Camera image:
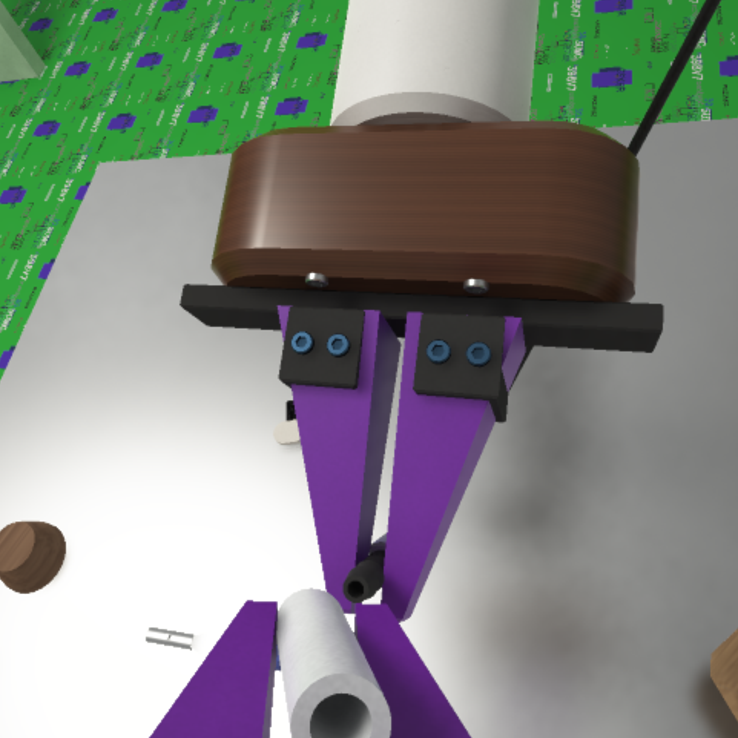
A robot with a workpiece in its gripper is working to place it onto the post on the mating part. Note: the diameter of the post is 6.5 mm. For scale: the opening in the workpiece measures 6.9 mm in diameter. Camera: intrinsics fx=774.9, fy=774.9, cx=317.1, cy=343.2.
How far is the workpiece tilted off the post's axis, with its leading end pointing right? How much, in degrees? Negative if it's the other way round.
-22

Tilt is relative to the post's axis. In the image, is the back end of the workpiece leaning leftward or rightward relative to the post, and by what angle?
Rightward, 22°

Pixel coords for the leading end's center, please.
[309, 623]

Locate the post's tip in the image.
[355, 589]

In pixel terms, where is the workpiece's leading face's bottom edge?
[309, 659]

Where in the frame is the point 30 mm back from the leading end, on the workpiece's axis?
[331, 694]

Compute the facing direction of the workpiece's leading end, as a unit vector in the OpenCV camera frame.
[-0.10, 0.07, 0.99]

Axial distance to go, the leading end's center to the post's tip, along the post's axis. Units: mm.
23.9 mm

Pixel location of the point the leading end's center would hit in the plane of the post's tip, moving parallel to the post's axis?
[347, 589]

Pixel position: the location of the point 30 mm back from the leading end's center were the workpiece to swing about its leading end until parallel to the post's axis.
[236, 688]

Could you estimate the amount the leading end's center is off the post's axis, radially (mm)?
1.5 mm
